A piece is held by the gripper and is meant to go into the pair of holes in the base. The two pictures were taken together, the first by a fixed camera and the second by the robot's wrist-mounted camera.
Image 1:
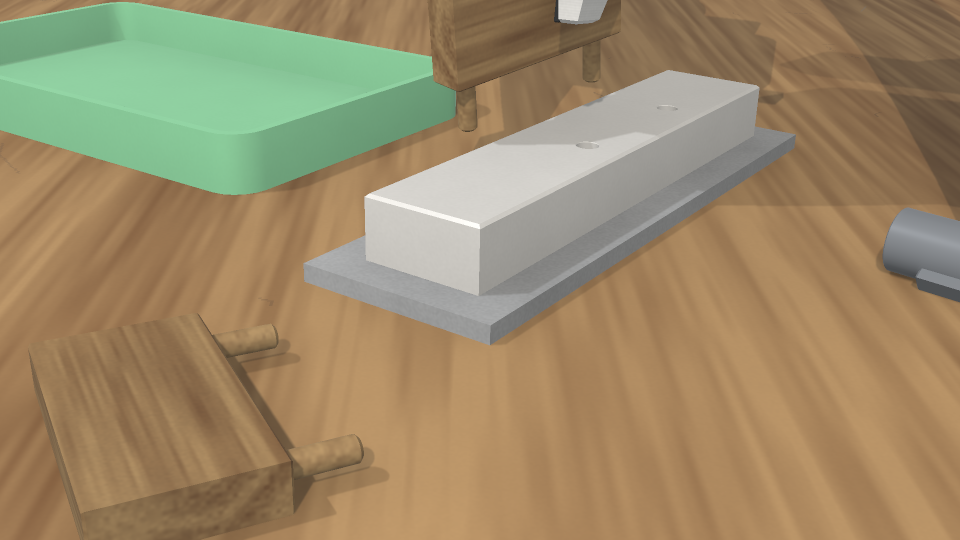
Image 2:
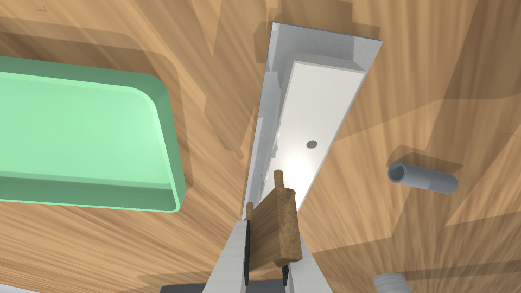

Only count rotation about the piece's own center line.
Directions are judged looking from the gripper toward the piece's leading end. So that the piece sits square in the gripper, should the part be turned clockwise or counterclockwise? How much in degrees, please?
23° counterclockwise

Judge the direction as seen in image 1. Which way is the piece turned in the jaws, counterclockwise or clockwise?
clockwise

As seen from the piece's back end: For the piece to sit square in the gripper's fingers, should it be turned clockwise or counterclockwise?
counterclockwise

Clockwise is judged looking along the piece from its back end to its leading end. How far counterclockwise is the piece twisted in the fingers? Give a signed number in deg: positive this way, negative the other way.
-23
